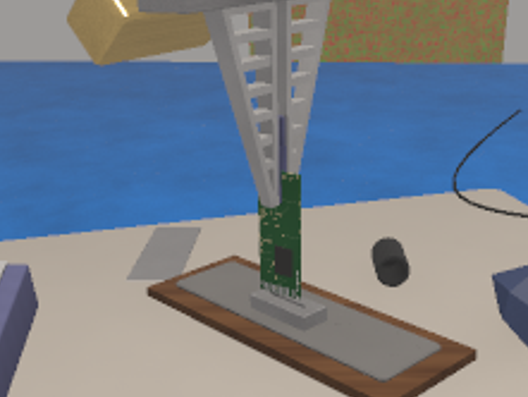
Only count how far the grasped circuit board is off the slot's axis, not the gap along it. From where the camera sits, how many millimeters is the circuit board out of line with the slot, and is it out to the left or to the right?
2.9 mm, to the left
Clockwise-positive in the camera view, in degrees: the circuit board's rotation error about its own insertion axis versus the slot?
-9°
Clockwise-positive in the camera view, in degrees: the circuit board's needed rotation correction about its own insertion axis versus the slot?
9°
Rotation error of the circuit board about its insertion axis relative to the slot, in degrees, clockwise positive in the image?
-9
